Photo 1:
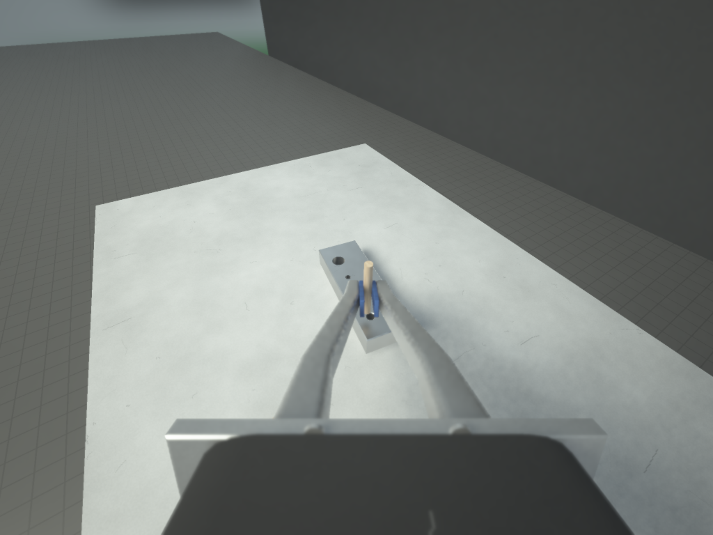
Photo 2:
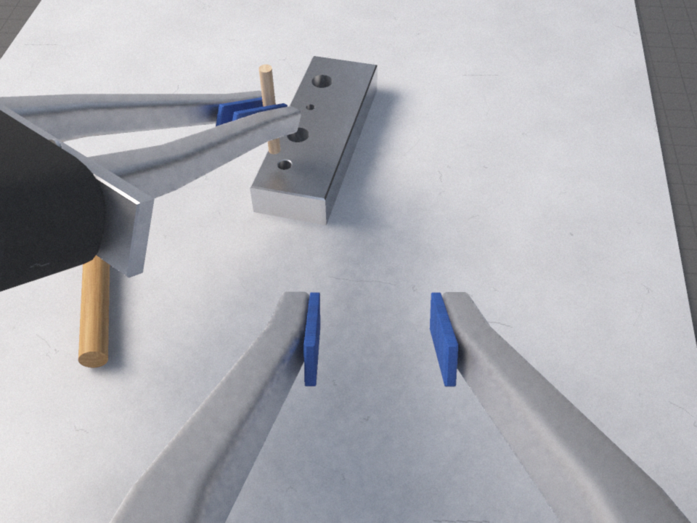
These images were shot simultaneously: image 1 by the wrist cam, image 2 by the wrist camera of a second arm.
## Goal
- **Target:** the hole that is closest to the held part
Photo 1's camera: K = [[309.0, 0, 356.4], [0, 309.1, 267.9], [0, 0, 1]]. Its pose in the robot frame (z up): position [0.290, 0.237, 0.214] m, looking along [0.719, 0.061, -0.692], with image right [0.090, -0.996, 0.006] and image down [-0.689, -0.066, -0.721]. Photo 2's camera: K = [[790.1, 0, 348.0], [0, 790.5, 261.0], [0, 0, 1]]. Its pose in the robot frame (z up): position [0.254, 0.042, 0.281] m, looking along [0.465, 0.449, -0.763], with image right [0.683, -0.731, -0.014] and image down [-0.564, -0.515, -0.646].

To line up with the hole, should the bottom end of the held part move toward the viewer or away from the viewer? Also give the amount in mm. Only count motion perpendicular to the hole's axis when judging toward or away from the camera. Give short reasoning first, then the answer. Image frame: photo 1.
Photo 1: tip at (366, 311), hole at (370, 316)
Photo 2: tip at (274, 150), hole at (284, 164)
Let g be the gap along the axis, d the offset away from photo 1's camera, and s the offset to the right in photo 1
s ≈ -2.8 mm
In photo 1 it looks 3.1 mm out along the axis: 0.61 g + 0.79 d + 0.01 s = 3.1
In photo 2 it looks -3.6 mm across the axis (right is positive): 0.75 d + 0.66 s = -3.6
Solving: g = 8.2 mm, d = -2.3 mm
Answer: 2.3 mm away

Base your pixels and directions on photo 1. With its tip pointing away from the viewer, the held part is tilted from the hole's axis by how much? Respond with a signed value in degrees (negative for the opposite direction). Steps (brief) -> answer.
If it were straight, the held part would be seen about 38° from end-on
It's seen about 38° from end-on
Its tail end leans 38 - 38 = 0°
Answer: 0

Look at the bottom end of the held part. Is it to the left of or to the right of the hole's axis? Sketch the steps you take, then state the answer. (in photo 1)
Tip at (366, 311), hole at (370, 316)
Gap along the axis ≈ 8.3 mm
Pushed straight in, it lands at (366, 318)
Its miss has a component of 4.2 px to the left
Scale that way ≈ 1.49 px/mm
Offset = 4.2 / 1.49 = 2.8 mm
Answer: left
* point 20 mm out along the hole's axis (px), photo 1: (371, 296)
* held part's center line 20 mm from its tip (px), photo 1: (367, 290)
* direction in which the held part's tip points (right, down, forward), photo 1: [-0.01, 0.72, 0.69]
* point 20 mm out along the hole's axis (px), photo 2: (280, 129)
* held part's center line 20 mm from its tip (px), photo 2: (270, 113)
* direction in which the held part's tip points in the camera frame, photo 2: [0.01, 0.65, 0.76]
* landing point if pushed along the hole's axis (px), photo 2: (276, 164)
